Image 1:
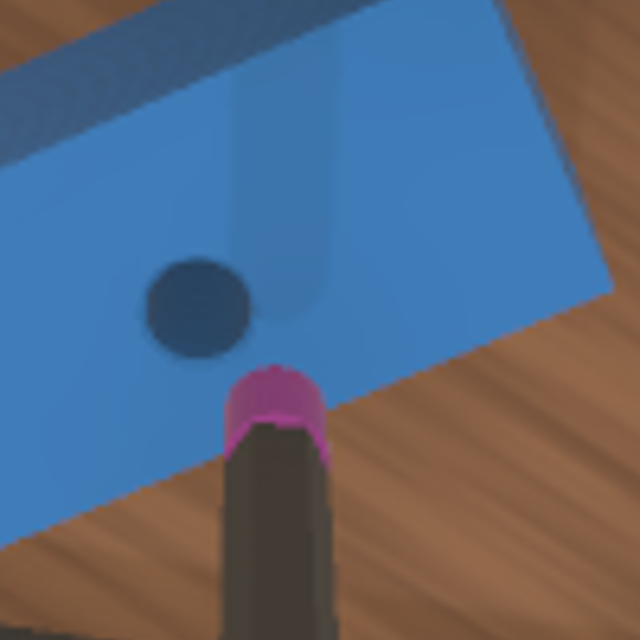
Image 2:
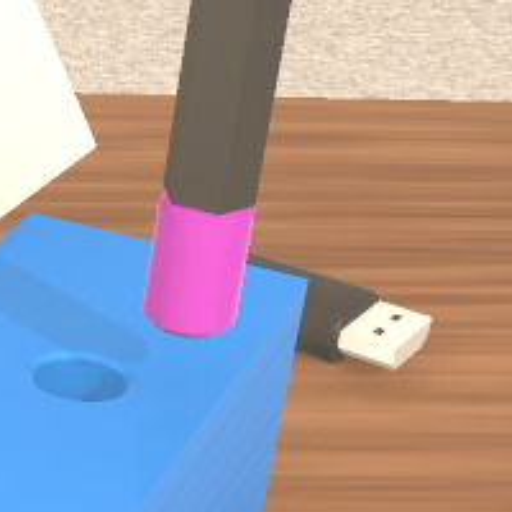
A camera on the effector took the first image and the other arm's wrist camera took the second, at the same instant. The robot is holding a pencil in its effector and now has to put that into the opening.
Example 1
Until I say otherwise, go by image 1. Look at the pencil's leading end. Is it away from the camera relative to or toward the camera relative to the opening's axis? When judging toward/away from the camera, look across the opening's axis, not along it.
Away
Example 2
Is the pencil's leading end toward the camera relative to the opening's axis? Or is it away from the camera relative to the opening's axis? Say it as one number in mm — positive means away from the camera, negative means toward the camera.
7
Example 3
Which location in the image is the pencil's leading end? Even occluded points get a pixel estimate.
(275, 409)
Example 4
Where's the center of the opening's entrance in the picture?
(198, 312)
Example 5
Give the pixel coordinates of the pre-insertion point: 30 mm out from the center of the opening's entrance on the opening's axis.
(192, 427)
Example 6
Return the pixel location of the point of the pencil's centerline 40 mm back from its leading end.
(278, 584)
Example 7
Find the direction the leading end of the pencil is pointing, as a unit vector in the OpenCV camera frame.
[-0.02, -0.42, 0.91]
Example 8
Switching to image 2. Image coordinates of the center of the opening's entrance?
(80, 375)
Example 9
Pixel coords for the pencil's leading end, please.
(187, 321)
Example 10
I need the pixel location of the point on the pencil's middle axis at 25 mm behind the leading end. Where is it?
(225, 95)
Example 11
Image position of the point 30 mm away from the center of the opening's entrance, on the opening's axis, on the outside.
(116, 110)
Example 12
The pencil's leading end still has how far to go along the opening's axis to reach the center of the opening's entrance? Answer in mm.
7 mm
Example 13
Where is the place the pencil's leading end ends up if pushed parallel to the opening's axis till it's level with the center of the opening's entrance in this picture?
(177, 383)
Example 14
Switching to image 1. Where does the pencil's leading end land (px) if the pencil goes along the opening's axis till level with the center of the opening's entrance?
(274, 381)
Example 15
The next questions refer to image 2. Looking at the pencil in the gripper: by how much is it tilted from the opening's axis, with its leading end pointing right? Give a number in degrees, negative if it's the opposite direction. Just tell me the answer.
0.0
